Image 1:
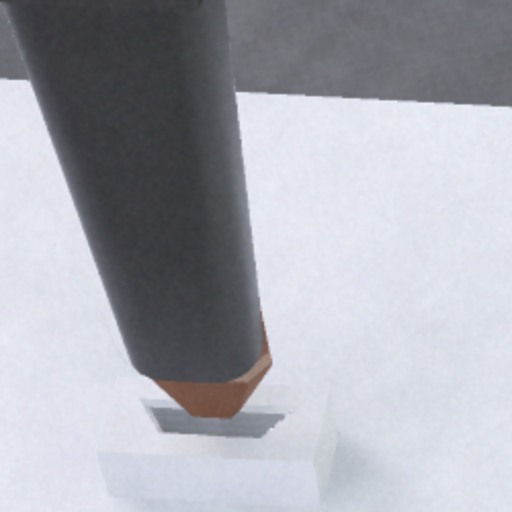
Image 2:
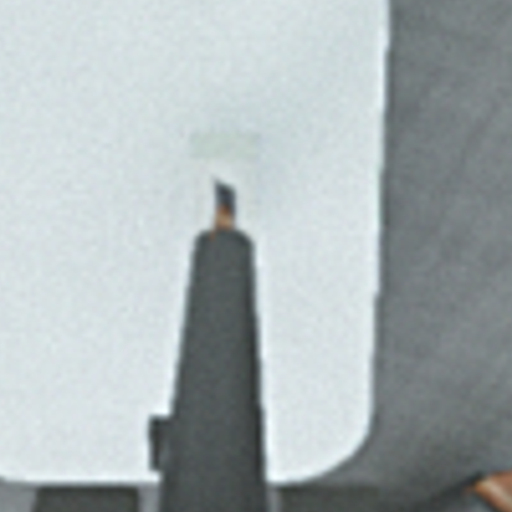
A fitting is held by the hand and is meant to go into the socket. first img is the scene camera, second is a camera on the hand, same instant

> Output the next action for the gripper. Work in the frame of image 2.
It's lined up and straight, so guide it straight in.
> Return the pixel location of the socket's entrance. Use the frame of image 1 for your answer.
[214, 419]
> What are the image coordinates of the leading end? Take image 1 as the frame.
[212, 413]
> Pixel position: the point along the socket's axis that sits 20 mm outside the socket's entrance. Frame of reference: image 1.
[157, 179]
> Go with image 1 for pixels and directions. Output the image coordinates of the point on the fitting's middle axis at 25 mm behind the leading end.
[140, 105]
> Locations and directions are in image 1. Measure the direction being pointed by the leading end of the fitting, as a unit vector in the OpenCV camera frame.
[-0.03, 0.59, 0.80]
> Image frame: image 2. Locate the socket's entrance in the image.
[225, 215]
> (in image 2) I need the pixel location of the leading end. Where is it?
[225, 218]
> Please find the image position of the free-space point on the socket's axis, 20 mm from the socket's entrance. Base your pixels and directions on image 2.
[220, 355]
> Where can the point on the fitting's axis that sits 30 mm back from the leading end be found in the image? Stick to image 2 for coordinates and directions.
[217, 438]
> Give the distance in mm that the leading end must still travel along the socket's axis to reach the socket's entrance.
1 mm
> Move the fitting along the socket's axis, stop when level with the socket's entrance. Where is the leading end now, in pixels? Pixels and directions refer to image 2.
[225, 215]
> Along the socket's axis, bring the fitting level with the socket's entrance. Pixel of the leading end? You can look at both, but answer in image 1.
[214, 419]
